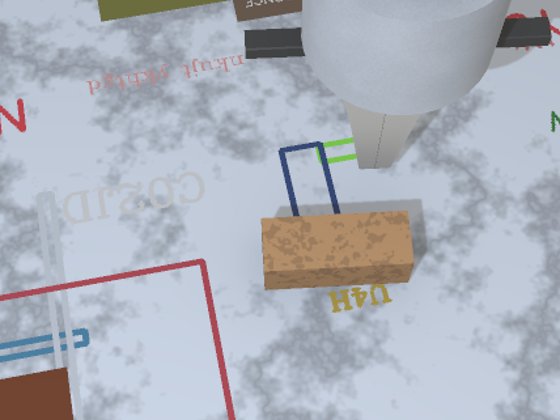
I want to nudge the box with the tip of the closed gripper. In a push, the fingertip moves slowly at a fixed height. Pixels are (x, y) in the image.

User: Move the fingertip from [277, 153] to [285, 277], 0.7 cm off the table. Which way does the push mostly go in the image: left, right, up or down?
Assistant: down

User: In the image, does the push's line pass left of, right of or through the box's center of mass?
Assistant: Left of it

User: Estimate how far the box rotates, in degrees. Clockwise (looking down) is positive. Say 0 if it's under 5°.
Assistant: -37
